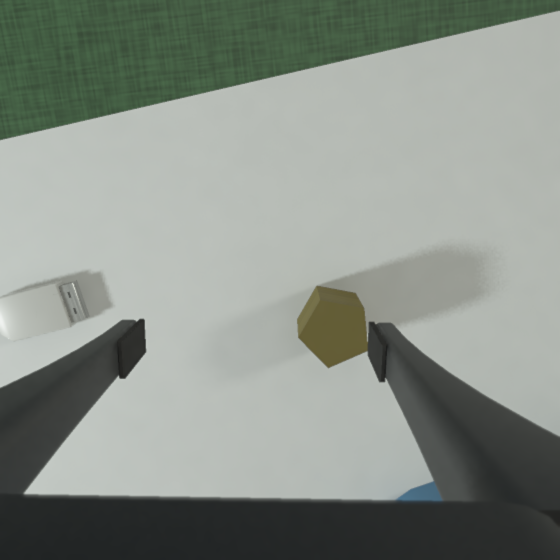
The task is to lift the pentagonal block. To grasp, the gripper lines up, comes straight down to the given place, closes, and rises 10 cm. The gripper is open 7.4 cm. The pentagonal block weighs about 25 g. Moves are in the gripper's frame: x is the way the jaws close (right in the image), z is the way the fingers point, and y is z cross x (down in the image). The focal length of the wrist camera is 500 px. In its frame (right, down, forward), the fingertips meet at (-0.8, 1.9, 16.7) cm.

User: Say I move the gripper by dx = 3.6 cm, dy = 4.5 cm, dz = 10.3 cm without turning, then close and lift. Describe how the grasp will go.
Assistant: A finger catches its edge, and pushes it aside.

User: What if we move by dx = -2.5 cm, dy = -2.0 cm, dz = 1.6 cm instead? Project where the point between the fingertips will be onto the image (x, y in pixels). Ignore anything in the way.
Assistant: (188, 268)

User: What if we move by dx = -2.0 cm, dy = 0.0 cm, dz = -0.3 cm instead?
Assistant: (195, 338)

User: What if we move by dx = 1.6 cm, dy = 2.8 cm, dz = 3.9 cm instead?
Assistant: (300, 371)

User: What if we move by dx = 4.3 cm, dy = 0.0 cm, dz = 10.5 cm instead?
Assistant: (347, 274)
